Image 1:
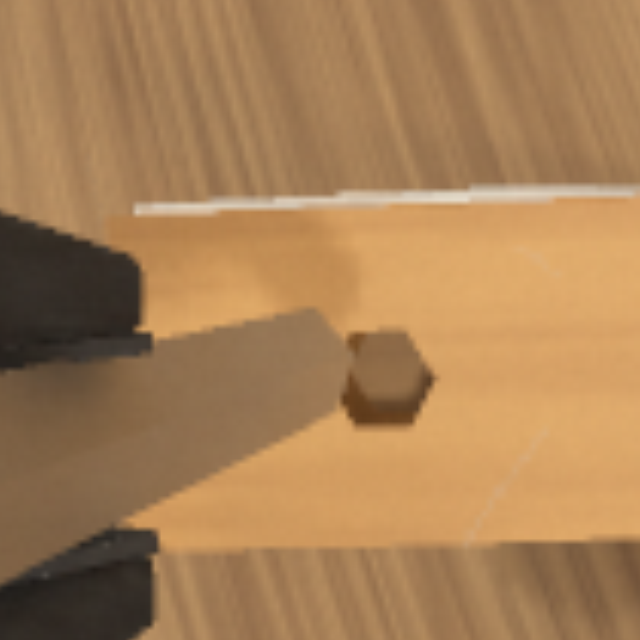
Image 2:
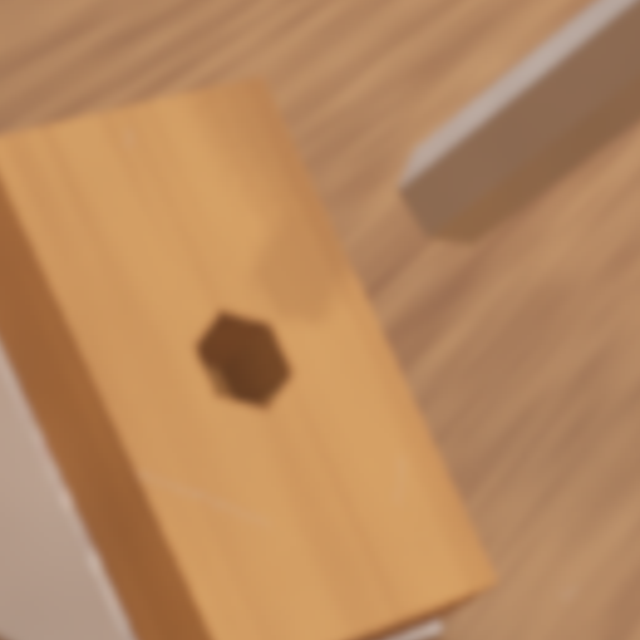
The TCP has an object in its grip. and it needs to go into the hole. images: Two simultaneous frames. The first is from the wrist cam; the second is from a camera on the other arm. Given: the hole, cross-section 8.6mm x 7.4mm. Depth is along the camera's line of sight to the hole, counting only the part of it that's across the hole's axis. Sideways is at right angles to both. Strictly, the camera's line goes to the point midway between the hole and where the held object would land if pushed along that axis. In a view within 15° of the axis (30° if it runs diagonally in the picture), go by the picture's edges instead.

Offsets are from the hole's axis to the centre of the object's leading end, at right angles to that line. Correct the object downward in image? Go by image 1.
Yes
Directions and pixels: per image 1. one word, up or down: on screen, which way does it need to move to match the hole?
down
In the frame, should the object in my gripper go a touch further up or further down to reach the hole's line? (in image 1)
down
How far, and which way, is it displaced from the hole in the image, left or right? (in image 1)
1.0 mm left
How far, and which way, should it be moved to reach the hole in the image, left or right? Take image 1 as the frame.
1.0 mm right
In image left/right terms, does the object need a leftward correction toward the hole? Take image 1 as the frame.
No
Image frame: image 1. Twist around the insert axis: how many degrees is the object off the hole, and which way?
10°, counterclockwise
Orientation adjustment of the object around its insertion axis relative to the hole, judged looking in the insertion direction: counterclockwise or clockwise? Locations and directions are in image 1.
clockwise
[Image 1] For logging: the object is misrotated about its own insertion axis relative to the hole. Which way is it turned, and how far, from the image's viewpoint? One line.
counterclockwise 10 degrees
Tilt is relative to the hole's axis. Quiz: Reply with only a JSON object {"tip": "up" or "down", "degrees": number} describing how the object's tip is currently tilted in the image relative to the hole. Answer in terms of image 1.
{"tip": "down", "degrees": 2}
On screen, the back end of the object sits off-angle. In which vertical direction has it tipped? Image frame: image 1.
Up
